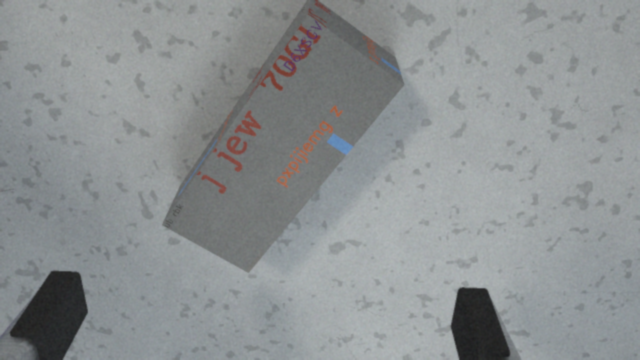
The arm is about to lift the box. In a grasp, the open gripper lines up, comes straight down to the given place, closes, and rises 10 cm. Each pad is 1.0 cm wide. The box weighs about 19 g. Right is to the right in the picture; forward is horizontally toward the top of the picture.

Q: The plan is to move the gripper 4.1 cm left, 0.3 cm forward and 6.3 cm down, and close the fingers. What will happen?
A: A finger hits the box on the way in.

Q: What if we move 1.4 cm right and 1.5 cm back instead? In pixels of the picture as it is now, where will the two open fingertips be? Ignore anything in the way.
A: (155, 341) and (504, 355)

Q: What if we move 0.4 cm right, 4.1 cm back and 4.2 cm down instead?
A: (170, 305) and (429, 315)

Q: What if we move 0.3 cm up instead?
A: (80, 300) and (456, 315)

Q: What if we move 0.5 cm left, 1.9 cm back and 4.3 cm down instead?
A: (130, 249) and (404, 261)

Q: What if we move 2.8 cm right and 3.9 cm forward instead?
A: (184, 145) and (613, 163)

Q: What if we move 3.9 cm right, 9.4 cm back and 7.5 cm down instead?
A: (283, 348) and (486, 356)
